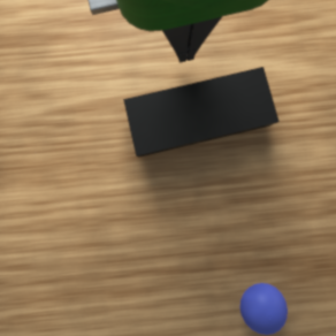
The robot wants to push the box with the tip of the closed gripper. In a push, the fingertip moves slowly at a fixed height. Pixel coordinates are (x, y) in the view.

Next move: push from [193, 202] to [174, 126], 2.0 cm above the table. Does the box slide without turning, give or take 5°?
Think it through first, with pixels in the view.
In the view, it goes mostly up.
The center of mass is at [199, 113].
The push's line passes left of the center of mass.
Pushing up, left of the center of mass, turns it clockwise.
Answer: No
